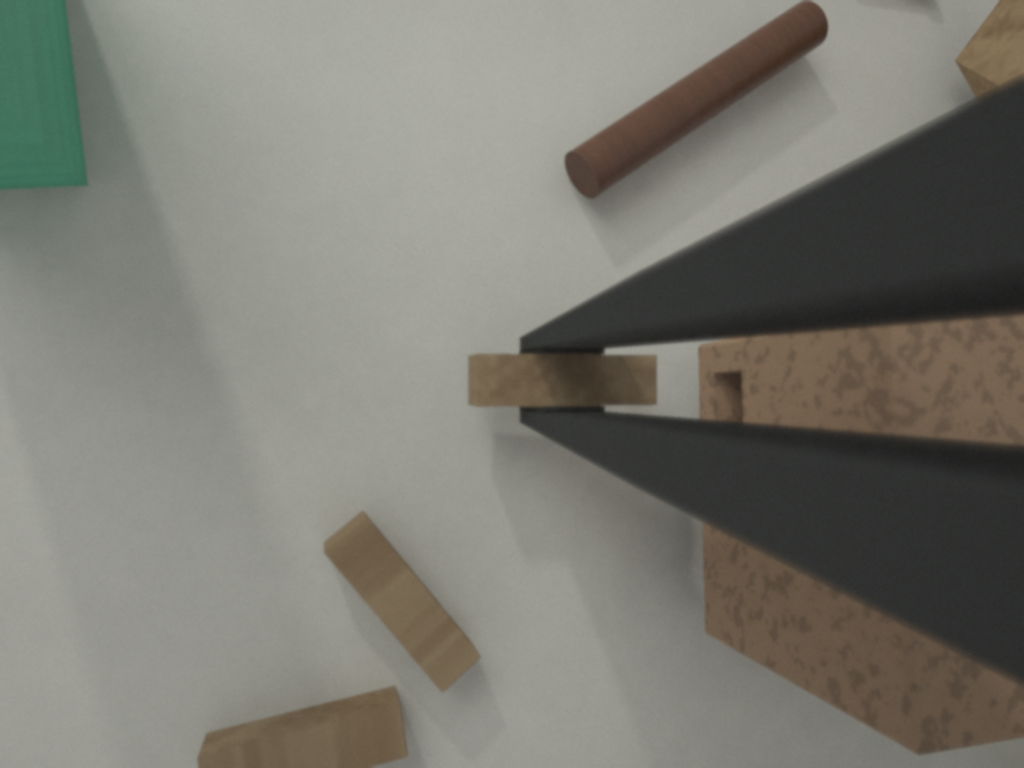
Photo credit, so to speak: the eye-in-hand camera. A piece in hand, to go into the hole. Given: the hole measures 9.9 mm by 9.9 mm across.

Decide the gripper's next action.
Tilt the piece's tail end 3.5 degrees nearer to the camera, pivoting on its tip. Turn it 2.7 degrees anticlockwise, as seen from its tail end. Move the piece 3.4 mm toward the bottom of the picture and 6.9 mm nearer to the camera. Then guide it straight in.

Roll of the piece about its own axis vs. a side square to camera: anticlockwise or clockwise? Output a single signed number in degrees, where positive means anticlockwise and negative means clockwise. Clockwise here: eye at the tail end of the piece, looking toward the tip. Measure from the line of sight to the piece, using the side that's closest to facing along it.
0.0
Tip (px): (647, 379)
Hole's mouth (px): (727, 396)
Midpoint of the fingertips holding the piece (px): (547, 380)
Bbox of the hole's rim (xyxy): [713, 369, 743, 422]
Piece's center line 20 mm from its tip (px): (550, 380)
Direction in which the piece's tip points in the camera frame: [0.98, 0.00, 0.20]
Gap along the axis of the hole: 13.6 mm
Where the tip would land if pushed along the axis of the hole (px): (708, 379)
